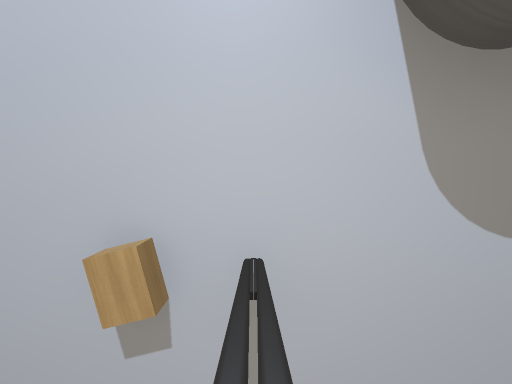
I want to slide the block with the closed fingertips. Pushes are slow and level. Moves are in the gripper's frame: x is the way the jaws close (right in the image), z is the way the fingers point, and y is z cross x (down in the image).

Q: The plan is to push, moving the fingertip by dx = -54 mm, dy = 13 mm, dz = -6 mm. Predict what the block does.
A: It slides, and turns clockwise by about 60° (seen from above).

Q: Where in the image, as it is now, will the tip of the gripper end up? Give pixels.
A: (120, 296)

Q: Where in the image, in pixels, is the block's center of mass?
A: (128, 280)
